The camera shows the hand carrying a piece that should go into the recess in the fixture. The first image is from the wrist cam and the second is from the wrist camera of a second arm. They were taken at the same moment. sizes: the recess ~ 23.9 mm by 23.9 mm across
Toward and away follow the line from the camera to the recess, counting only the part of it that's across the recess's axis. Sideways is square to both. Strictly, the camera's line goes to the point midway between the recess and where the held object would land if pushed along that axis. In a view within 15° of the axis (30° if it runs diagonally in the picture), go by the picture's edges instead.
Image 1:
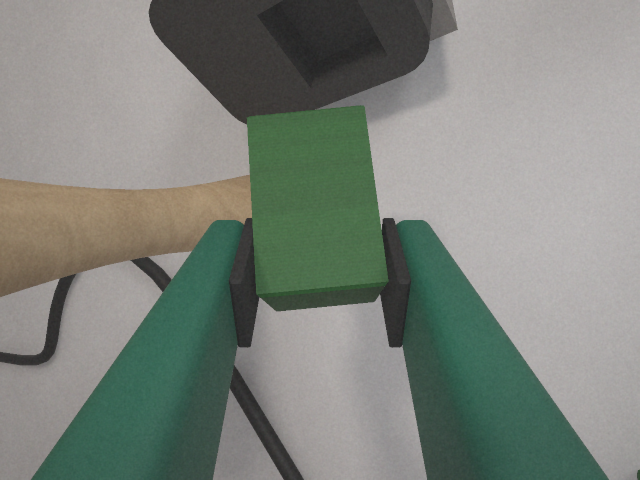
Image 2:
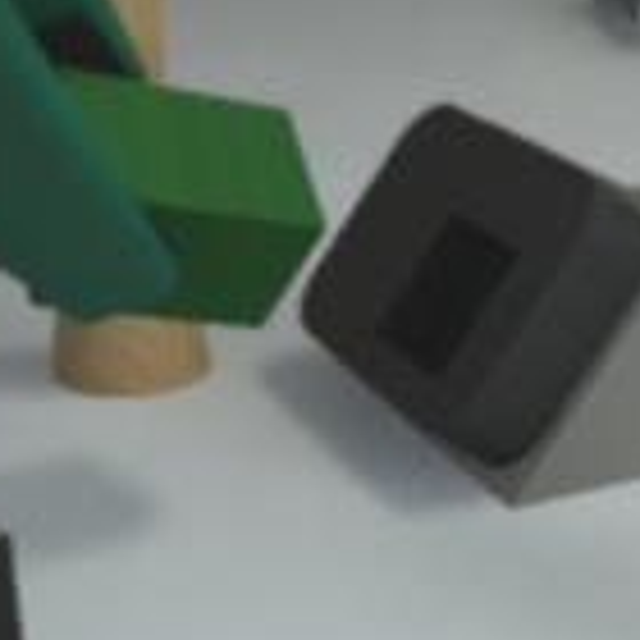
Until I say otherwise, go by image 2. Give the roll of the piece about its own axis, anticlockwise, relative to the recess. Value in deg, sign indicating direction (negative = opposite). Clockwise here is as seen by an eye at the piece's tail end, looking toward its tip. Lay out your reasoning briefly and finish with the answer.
Across its tip, its midline runs from [260, 165] to [295, 277]
Matched to the recess, that would run from [247, 199] to [309, 242]
So it's rolled about 32° clockwise
Final answer: -32
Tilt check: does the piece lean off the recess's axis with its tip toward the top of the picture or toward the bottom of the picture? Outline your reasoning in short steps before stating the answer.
Tip at [277, 220]
20 mm back along its center line: [150, 202]
If it were straight, that would be at [166, 150]
The difference has a component of 52.2 px toward the bottom of the picture
At about 7.11 px/mm, that's 52.2 / 7.11 = 7.3 mm
Its tail end leans asin(7.3 / 20) = 21° that way, so its tip points toward the top of the picture
Final answer: Up
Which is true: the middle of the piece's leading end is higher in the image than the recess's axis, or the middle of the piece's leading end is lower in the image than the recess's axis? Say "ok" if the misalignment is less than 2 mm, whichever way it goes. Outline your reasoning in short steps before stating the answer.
Tip at [277, 220], recess at [443, 293]
Gap along the axis ≈ 31.0 mm
Pushed straight in, it lands at [429, 316]
Its miss has a component of 26.8 px toward the bottom of the picture
Scale that way ≈ 6.31 px/mm
Offset = 26.8 / 6.31 = 4.2 mm
Final answer: Lower
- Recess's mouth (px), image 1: [323, 35]
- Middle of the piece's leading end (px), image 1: [308, 137]
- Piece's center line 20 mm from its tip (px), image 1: [316, 224]
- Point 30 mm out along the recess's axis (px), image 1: [298, 121]
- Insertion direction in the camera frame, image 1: [0.18, -0.84, 0.50]
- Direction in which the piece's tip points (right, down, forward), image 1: [-0.09, -0.96, 0.27]
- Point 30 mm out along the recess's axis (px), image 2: [298, 199]
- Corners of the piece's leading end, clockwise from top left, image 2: [290, 115], [328, 228], [264, 323], [231, 213]
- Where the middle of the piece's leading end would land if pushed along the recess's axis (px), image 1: [332, 49]
